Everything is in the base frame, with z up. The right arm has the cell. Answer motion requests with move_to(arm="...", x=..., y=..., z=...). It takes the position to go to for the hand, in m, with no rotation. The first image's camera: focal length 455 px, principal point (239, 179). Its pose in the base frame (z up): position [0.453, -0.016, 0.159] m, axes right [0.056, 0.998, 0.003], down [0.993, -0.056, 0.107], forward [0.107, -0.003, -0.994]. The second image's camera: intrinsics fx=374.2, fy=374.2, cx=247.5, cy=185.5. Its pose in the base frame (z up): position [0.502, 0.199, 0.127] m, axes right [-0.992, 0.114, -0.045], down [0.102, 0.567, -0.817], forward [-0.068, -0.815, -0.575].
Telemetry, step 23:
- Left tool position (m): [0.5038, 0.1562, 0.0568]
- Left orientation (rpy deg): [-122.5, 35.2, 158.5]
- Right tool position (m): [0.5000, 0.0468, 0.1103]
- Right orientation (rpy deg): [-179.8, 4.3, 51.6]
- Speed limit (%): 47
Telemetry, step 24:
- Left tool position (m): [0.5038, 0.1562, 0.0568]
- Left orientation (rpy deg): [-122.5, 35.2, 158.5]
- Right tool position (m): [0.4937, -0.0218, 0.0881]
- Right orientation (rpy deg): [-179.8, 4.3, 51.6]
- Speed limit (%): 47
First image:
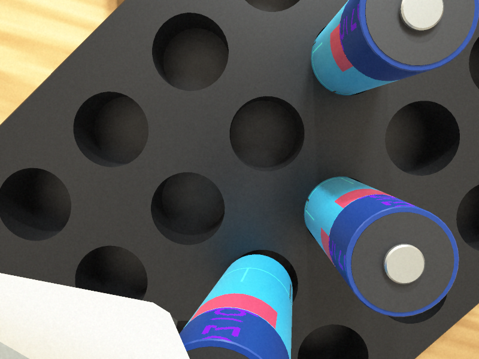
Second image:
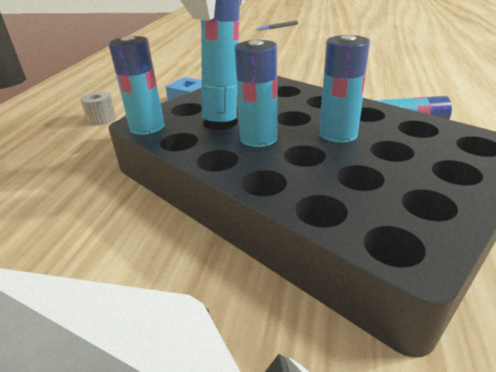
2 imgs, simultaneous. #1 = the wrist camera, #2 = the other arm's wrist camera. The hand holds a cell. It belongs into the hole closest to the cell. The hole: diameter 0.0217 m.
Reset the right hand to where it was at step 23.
move_to(arm="right", x=0.5000, y=0.0468, z=0.1103)
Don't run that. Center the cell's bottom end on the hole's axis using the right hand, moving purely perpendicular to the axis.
move_to(arm="right", x=0.4933, y=-0.0201, z=0.0881)
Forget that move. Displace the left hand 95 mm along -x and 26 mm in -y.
move_to(arm="left", x=0.4088, y=0.1302, z=0.0568)
